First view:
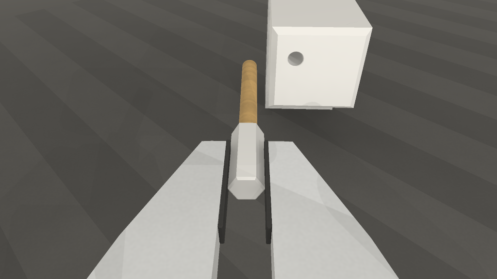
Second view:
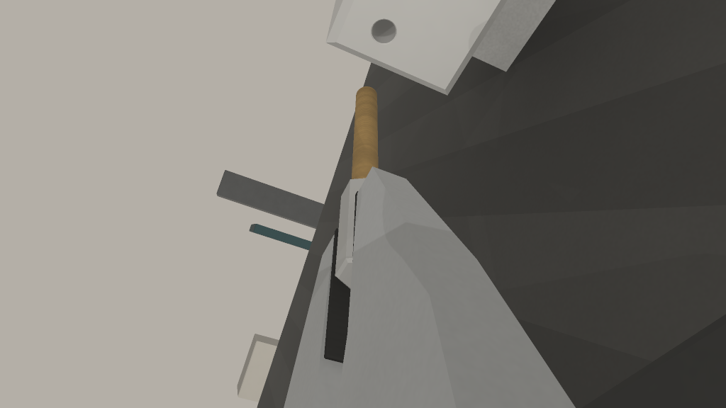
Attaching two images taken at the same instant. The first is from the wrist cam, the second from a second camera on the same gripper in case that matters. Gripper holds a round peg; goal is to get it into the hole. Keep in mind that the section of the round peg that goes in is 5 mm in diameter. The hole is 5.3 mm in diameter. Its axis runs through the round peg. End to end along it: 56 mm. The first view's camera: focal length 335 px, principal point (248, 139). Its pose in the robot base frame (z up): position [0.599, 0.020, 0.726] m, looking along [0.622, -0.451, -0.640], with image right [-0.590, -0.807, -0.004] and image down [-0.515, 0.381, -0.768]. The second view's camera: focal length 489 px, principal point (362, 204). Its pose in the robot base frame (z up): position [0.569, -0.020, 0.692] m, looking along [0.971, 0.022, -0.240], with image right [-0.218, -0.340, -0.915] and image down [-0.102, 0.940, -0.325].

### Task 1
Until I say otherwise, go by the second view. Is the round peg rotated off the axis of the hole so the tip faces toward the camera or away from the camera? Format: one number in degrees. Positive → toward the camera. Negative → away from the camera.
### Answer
-1

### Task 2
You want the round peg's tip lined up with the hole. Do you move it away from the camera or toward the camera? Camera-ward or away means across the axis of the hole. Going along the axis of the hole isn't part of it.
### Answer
toward

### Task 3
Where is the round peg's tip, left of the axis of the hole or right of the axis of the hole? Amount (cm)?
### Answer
left, 0.3 cm
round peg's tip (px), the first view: (249, 66)
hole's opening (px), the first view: (295, 59)
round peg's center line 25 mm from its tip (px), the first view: (248, 108)
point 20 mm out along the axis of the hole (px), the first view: (299, 90)
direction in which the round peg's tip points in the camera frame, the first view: [0.02, -0.65, 0.76]
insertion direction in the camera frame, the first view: [0.04, -0.64, 0.77]
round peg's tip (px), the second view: (366, 96)
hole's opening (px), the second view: (383, 32)
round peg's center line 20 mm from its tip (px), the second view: (365, 143)
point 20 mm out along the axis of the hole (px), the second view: (382, 75)
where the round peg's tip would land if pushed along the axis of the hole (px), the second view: (366, 95)
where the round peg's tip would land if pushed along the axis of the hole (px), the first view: (249, 66)

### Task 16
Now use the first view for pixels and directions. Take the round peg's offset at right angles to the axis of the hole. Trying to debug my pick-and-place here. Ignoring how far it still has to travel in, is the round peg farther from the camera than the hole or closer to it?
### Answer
Farther
